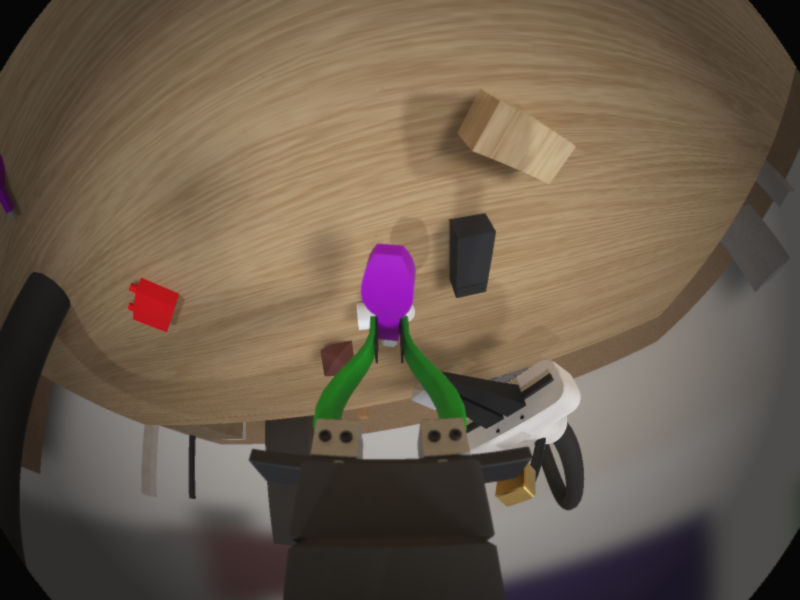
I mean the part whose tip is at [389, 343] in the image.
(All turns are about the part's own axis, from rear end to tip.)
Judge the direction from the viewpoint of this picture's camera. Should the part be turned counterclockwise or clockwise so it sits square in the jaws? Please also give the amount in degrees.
counterclockwise, 8°
